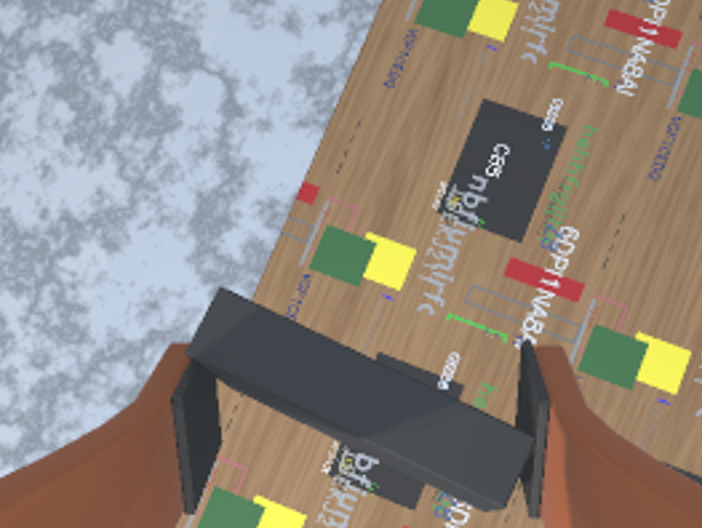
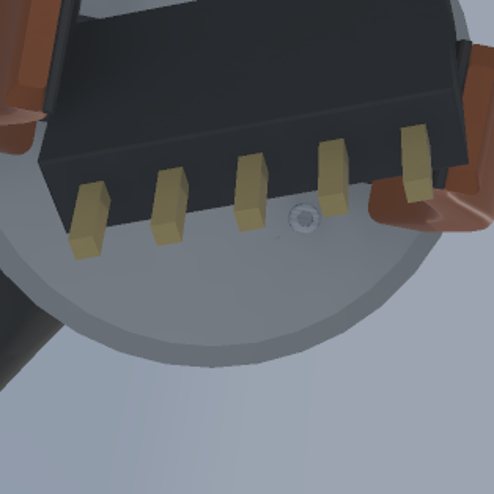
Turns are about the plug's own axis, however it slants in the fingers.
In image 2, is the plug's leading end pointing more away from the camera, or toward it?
toward

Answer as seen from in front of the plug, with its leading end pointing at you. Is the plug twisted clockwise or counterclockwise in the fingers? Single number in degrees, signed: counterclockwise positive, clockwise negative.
25
